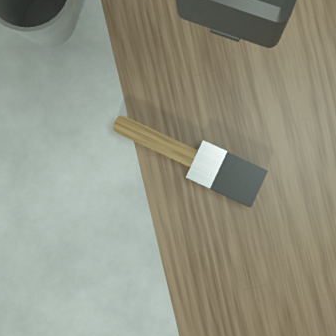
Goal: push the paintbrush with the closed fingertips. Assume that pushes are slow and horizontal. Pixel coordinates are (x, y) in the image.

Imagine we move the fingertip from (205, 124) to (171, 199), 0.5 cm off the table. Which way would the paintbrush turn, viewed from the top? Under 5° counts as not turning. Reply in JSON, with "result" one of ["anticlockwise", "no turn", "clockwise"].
{"result": "anticlockwise"}
